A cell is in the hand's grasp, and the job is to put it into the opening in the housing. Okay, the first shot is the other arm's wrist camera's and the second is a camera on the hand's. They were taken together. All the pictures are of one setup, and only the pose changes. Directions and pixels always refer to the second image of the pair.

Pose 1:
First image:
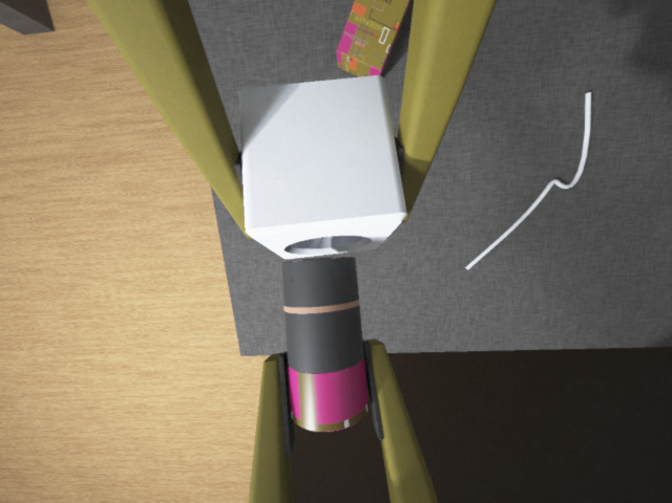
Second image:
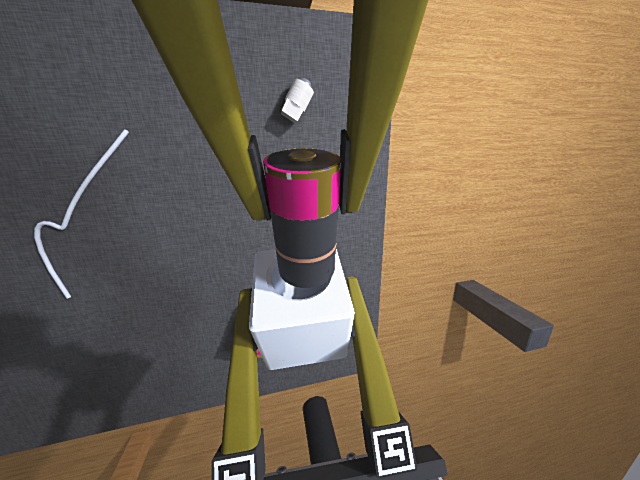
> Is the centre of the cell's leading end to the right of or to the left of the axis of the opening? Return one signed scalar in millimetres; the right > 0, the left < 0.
3.8
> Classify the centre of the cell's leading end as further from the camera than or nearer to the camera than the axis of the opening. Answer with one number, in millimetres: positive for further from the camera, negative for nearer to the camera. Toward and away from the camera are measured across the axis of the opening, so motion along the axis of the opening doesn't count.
-1.4
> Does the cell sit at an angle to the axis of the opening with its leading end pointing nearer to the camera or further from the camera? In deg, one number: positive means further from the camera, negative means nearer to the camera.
-5

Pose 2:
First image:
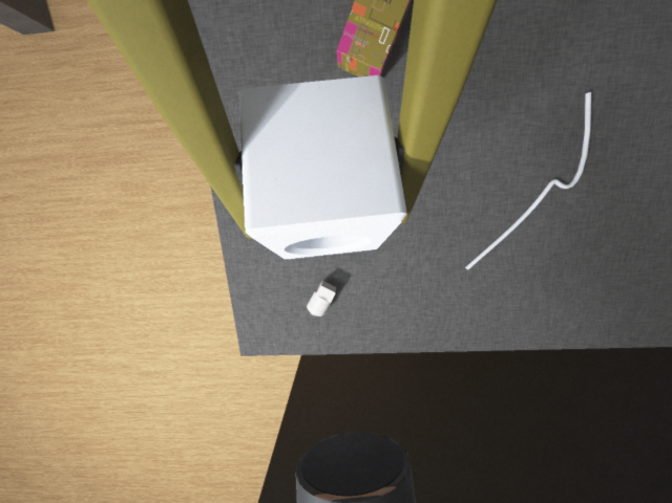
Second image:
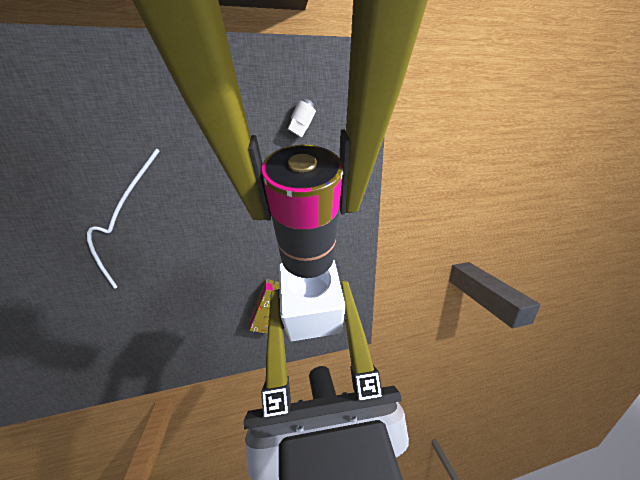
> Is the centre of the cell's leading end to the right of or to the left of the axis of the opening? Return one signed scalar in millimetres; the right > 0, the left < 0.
0.3
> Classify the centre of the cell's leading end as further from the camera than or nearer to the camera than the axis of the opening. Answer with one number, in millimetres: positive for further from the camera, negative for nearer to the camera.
-22.8
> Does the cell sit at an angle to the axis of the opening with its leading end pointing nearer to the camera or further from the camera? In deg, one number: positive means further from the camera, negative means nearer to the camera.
4

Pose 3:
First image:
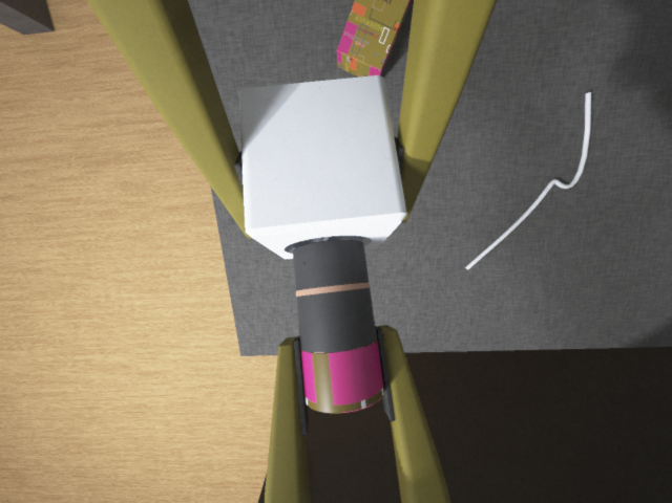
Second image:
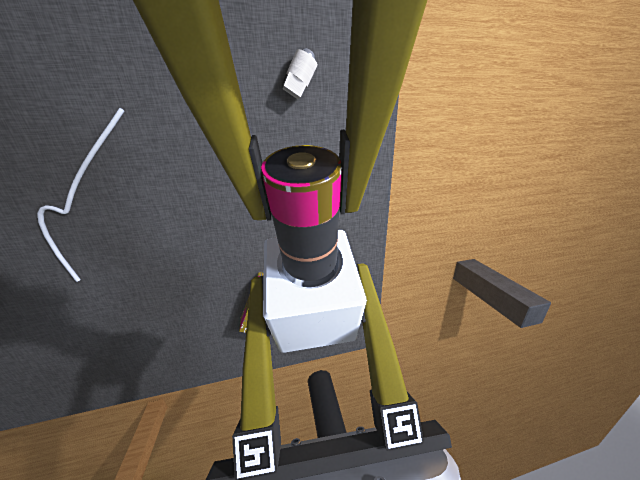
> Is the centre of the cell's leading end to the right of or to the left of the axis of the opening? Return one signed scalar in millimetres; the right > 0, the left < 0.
0.0
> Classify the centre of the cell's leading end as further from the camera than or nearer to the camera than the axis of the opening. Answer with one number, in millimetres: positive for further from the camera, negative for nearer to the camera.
0.8
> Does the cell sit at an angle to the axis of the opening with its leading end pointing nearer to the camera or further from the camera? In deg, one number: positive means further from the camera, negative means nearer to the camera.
0

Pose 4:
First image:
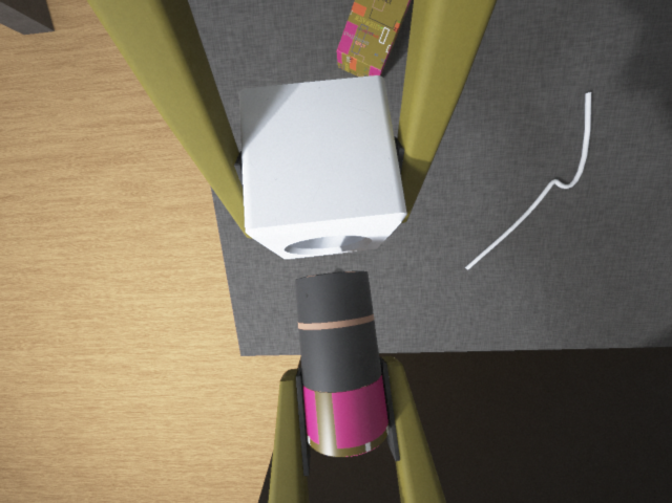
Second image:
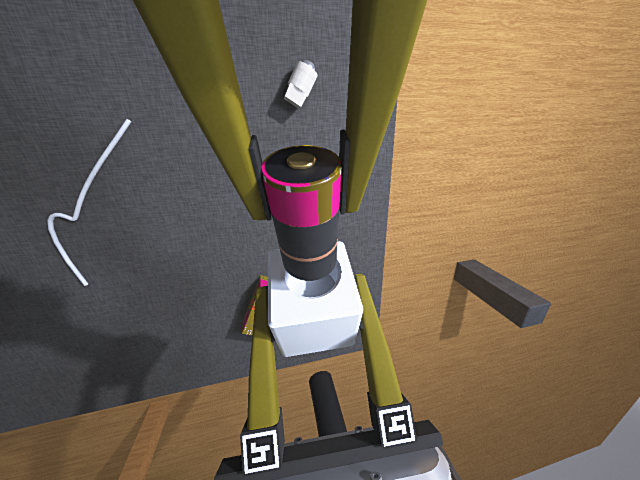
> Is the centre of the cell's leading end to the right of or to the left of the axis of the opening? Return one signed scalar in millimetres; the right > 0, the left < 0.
0.0
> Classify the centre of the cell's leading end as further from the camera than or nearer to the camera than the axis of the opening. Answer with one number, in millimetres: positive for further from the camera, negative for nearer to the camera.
0.0
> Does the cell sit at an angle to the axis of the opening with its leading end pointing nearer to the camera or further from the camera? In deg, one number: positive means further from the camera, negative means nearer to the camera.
0
